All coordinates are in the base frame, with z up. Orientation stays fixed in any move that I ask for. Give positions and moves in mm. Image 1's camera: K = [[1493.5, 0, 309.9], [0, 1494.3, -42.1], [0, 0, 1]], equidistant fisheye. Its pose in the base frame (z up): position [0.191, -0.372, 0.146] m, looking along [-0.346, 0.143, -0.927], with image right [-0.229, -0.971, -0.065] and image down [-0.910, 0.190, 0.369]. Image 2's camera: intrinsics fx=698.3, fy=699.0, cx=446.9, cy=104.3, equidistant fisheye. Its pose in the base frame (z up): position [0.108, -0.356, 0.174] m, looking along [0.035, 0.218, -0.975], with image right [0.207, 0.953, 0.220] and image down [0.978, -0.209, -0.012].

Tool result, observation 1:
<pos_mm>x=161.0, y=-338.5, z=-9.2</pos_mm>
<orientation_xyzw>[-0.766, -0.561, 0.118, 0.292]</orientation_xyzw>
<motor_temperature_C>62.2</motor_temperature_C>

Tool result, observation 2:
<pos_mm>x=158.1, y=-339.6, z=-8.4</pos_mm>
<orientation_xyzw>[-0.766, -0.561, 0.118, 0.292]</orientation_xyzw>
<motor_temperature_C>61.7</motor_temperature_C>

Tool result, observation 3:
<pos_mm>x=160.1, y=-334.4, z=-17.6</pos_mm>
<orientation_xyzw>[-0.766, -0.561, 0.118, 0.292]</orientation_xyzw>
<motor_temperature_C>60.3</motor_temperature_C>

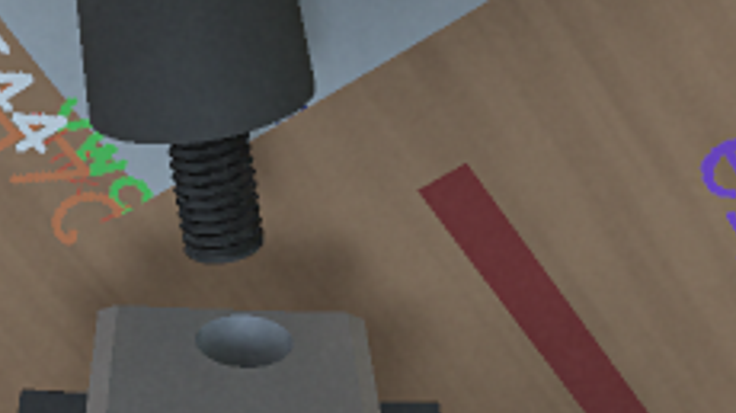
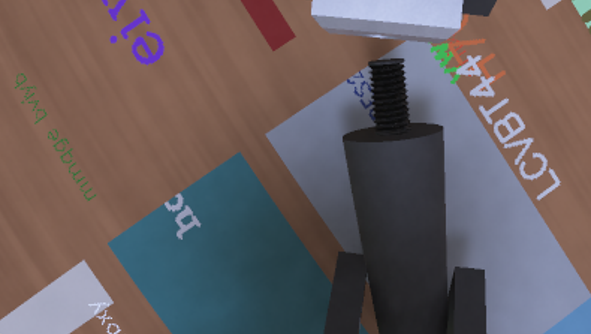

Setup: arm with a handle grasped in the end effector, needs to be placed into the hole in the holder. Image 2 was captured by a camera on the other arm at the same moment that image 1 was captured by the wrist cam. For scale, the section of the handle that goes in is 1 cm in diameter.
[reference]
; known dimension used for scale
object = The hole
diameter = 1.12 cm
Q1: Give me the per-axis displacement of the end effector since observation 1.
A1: x=-0.9, y=4.1, z=-8.4

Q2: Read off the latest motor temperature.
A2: 60.3 C

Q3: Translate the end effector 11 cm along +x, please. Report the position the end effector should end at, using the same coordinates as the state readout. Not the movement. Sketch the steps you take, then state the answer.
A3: Now at x=160.1, y=-334.4, z=-17.6
Move by x=110.0, y=0.0, z=0.0
x: 160.1 + 110.0 = 270.1
y: -334.4 + 0.0 = -334.4
z: -17.6 + 0.0 = -17.6
Answer: x=270.1, y=-334.4, z=-17.6
